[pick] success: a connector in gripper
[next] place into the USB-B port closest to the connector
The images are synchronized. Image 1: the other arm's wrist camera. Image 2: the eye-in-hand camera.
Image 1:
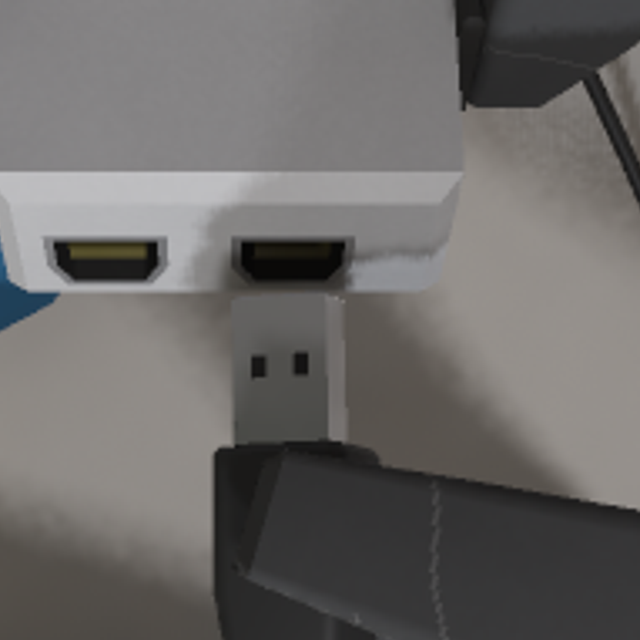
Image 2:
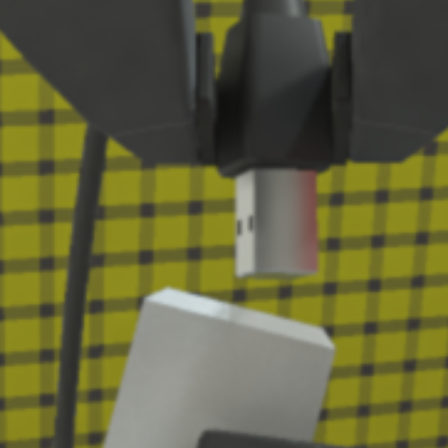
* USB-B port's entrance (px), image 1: (291, 261)
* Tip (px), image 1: (293, 300)
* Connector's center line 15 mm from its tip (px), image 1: (297, 486)
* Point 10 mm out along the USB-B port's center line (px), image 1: (293, 371)
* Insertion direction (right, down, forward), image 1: [0.00, -0.89, 0.45]
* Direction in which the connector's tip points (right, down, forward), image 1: [-0.01, -0.98, 0.20]
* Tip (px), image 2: (274, 276)
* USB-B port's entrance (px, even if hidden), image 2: (227, 312)
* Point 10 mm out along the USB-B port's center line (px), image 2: (249, 229)
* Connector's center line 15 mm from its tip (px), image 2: (274, 147)
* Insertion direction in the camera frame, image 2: [-0.25, 0.96, -0.13]
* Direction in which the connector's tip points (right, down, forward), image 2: [0.00, 0.99, -0.13]
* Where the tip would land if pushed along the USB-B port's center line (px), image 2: (262, 322)
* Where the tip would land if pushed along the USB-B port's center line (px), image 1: (292, 239)

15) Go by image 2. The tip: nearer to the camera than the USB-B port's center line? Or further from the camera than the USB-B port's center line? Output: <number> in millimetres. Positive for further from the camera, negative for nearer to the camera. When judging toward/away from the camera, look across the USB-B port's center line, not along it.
-0.1

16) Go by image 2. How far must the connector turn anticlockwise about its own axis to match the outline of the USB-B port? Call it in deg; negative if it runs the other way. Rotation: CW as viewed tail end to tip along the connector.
-22

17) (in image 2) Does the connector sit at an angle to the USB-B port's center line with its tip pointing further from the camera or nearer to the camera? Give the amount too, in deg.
0°

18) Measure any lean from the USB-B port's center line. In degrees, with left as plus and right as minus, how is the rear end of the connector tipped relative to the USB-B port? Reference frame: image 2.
+15°

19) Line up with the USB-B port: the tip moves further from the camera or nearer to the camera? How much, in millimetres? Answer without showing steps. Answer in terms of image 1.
4.1 mm further

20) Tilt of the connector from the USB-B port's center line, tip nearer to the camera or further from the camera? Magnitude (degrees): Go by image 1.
15° nearer

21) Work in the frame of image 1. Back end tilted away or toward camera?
away
